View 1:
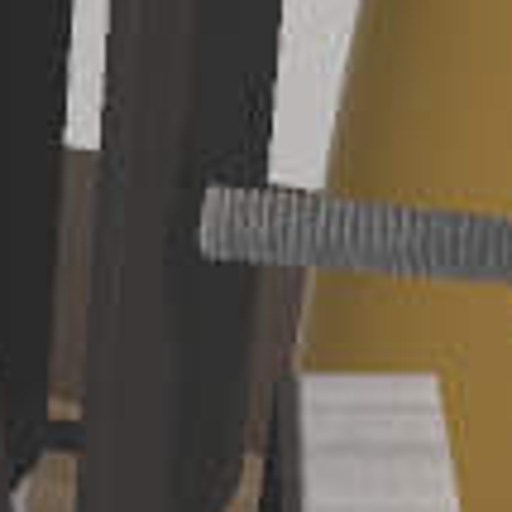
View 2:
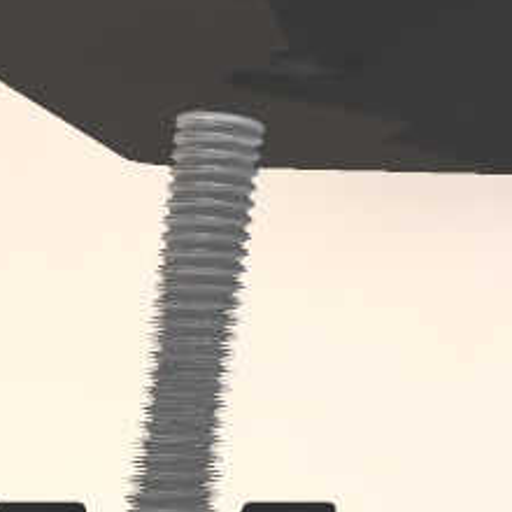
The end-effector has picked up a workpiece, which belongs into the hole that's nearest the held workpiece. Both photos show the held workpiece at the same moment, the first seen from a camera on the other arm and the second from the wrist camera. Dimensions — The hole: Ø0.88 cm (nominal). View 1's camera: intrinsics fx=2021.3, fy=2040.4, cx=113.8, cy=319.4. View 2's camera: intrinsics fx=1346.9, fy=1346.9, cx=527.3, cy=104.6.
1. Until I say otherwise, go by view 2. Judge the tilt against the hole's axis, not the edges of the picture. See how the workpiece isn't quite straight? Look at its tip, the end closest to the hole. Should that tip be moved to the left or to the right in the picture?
Left

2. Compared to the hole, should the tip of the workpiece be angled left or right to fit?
Left.

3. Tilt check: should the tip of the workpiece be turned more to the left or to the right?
left

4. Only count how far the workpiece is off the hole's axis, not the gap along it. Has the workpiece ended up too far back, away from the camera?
Yes

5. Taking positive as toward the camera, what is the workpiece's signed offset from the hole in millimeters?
-6.3 mm

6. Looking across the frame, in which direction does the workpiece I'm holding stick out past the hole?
To the left.

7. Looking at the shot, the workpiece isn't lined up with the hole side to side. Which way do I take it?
Right

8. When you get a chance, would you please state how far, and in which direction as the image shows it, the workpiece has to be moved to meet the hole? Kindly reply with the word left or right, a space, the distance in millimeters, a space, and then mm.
right 8.0 mm
